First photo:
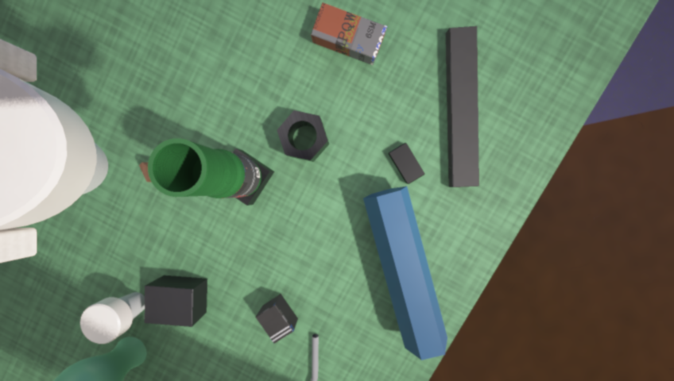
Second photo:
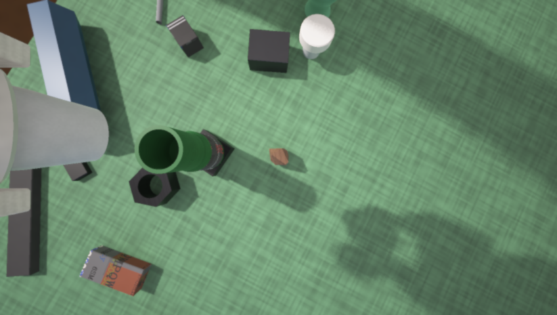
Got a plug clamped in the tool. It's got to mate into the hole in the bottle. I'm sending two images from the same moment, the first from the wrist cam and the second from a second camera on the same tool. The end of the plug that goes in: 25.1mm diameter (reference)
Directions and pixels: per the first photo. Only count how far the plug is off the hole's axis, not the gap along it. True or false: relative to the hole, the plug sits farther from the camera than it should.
True
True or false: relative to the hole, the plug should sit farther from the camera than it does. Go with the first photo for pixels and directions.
False
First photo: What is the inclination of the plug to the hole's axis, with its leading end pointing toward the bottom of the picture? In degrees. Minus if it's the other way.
+3
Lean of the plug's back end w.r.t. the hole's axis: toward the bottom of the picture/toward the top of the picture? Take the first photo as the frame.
up
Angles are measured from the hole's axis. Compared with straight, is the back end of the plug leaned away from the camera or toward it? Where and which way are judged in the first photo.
Toward the camera
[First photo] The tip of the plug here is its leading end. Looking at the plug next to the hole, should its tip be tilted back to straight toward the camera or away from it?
Its tip should be tilted back toward the camera.
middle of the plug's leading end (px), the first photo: (67, 165)
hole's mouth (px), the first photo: (177, 167)
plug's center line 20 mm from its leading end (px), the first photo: (11, 156)
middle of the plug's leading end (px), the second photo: (93, 134)
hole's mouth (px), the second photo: (158, 149)
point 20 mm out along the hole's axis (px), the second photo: (135, 147)
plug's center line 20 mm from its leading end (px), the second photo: (8, 128)
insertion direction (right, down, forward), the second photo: [0.01, 0.00, 1.00]
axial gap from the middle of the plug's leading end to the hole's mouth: 47 mm
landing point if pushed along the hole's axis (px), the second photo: (164, 143)
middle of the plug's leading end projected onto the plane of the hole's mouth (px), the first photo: (170, 174)
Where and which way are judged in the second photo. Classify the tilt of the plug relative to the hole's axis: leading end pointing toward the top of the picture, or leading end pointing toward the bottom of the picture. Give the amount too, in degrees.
up, 3 deg
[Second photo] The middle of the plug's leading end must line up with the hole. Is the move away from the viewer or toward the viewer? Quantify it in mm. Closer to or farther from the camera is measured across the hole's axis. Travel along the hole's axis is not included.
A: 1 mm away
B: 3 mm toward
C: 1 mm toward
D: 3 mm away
D
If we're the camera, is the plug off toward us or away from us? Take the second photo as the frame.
toward us
